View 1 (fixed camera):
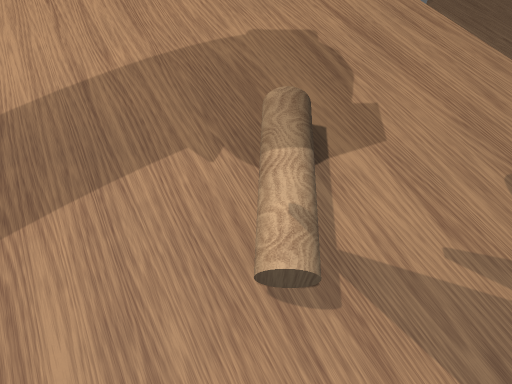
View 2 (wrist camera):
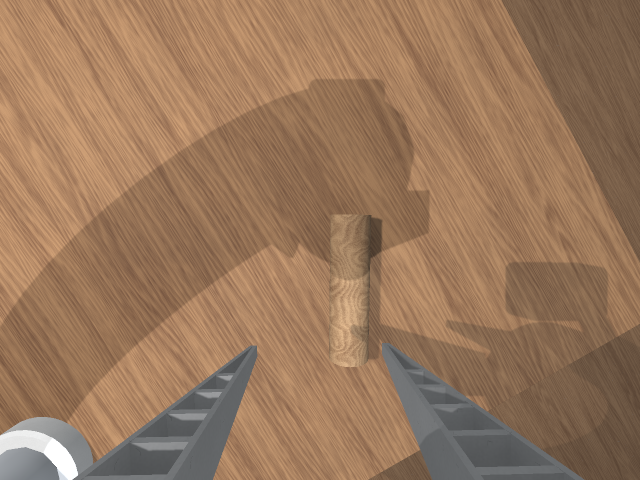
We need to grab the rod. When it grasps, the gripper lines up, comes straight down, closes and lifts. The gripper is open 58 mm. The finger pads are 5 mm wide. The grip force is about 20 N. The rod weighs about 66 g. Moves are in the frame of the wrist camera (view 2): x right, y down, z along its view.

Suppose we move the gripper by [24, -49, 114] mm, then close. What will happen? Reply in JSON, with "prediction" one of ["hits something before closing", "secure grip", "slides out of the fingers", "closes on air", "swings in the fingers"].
{"prediction": "secure grip"}
